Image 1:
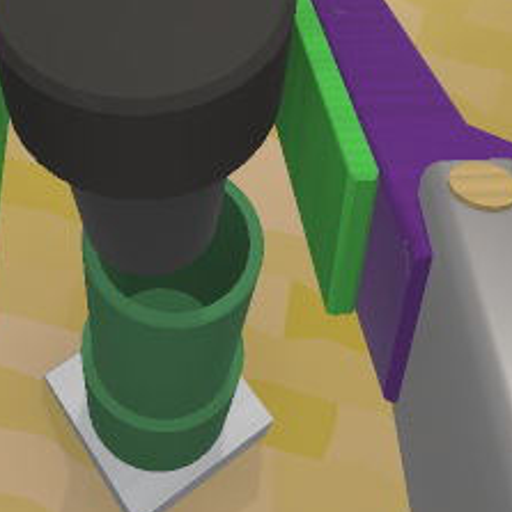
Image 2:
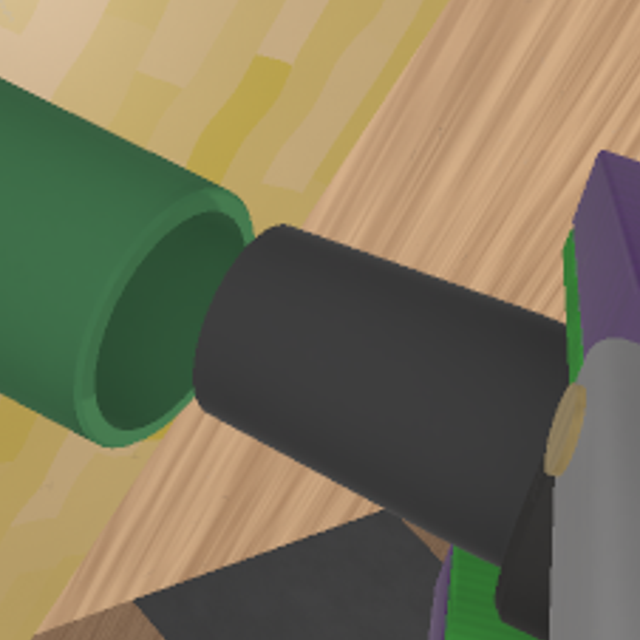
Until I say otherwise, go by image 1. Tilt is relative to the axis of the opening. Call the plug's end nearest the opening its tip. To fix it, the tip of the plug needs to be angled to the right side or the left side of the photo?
It needs to be angled to the left side.

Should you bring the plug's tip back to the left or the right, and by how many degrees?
The left, 2.5°

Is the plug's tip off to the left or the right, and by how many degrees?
The right, 2.5°

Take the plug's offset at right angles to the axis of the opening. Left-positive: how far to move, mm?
-3.3 mm

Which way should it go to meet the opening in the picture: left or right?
Right

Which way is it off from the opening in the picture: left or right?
Left
